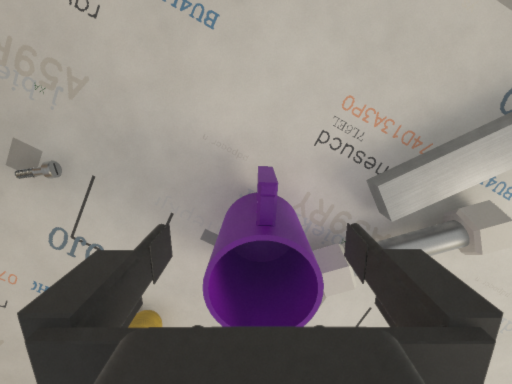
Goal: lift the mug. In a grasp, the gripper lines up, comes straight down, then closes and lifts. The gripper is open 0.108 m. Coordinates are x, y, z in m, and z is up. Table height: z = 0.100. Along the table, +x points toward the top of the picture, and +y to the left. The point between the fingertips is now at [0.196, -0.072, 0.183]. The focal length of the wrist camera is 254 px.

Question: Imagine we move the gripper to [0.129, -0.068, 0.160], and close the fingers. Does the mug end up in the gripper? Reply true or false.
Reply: false

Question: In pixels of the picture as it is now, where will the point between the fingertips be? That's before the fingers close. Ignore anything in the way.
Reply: [253, 305]

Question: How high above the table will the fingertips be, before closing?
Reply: 0.060 m

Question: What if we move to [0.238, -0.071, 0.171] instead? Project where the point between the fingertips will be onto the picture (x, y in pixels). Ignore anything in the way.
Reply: [256, 169]

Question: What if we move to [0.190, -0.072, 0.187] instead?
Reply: [258, 251]
